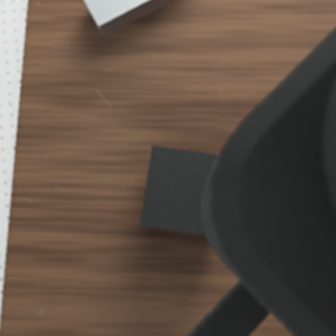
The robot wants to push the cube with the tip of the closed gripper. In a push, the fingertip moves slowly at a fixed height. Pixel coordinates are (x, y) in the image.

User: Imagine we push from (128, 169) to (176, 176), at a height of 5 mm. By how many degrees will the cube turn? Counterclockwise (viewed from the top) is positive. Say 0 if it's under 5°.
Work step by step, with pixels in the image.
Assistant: In the image, it goes mostly right.
The center of mass is at (185, 192).
The push's line passes above the center of mass.
Pushing right, above the center of mass, turns it clockwise.
Answer: -27
